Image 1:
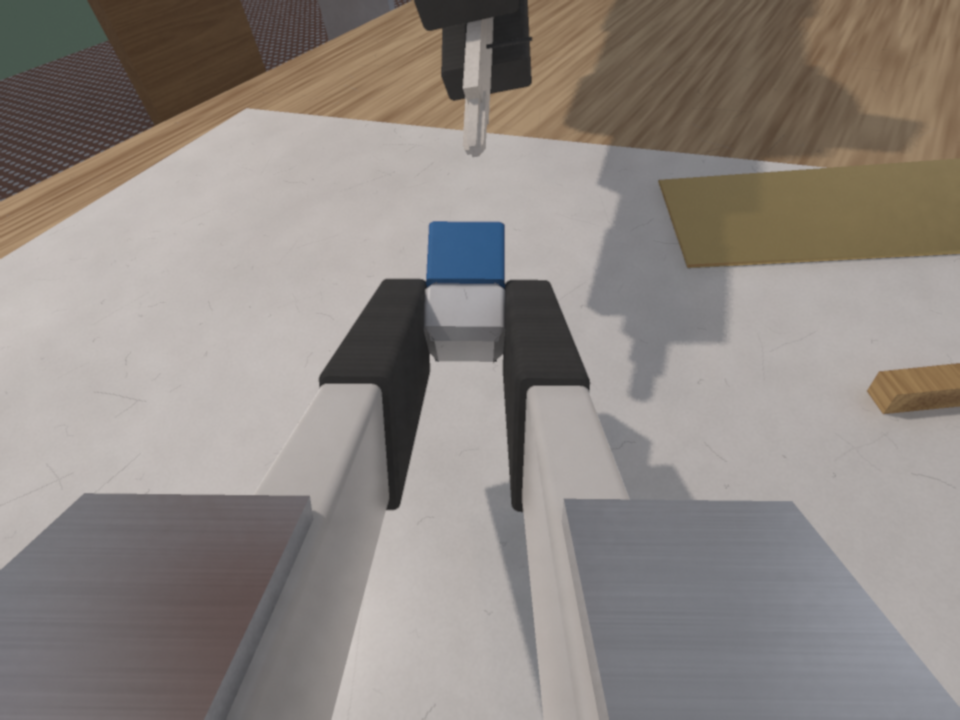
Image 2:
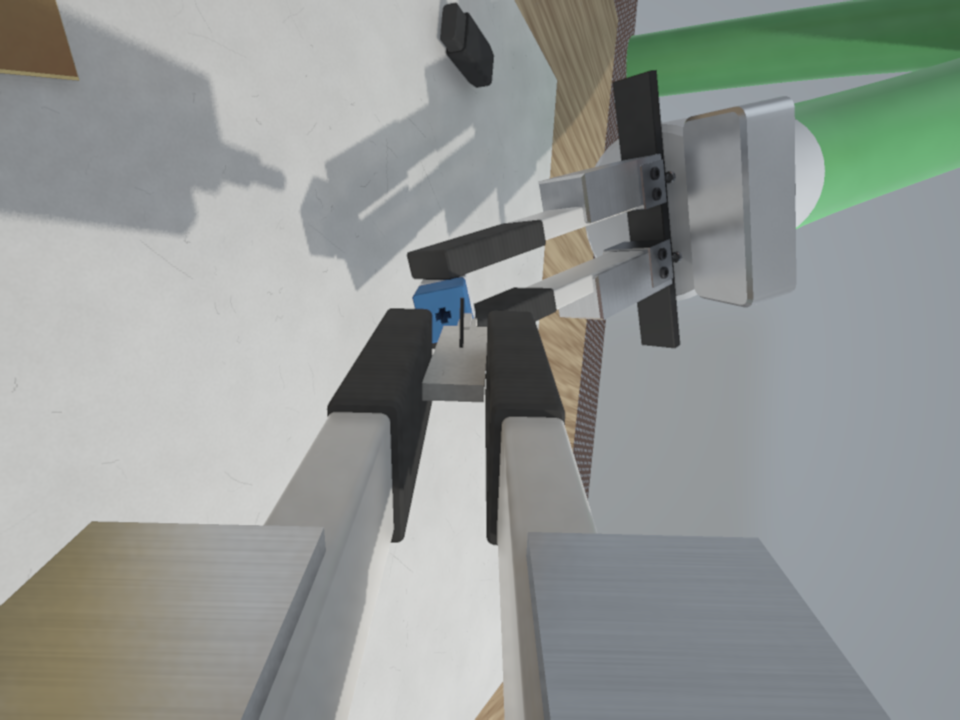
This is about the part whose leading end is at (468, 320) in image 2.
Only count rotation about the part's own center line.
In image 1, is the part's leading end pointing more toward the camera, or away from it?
toward

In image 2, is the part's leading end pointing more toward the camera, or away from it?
away

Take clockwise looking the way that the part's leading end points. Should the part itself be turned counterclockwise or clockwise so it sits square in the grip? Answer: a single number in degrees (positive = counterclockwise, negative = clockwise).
0
